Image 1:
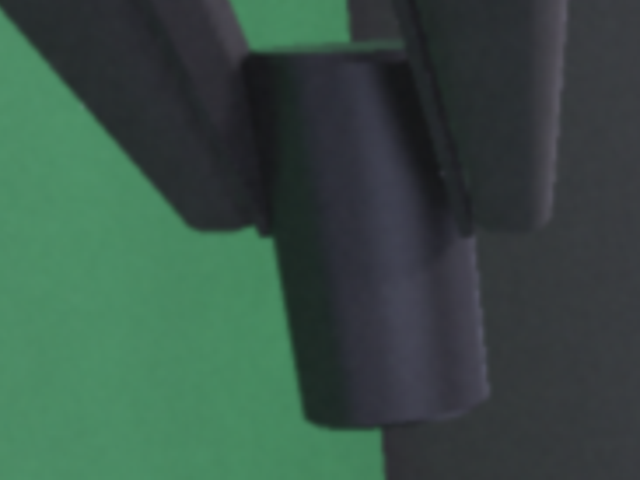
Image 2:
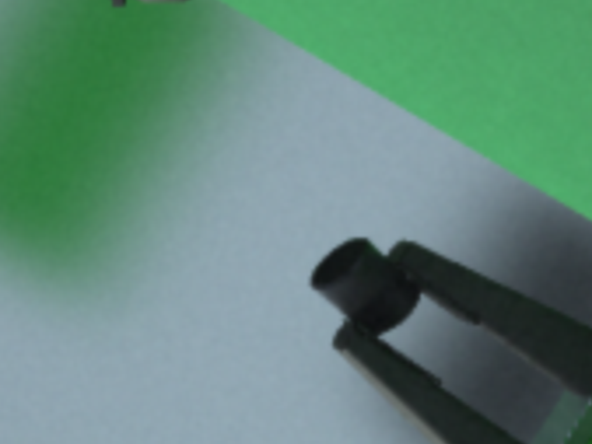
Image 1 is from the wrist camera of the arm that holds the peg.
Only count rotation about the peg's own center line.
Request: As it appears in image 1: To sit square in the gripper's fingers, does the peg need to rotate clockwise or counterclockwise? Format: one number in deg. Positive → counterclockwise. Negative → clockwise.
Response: -22
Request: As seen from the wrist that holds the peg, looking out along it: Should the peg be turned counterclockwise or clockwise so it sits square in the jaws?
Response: clockwise
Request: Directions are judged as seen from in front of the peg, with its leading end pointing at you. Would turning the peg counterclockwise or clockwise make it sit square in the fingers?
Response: counterclockwise
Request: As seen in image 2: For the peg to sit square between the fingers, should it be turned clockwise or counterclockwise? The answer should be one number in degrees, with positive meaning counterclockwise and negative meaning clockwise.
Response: +22
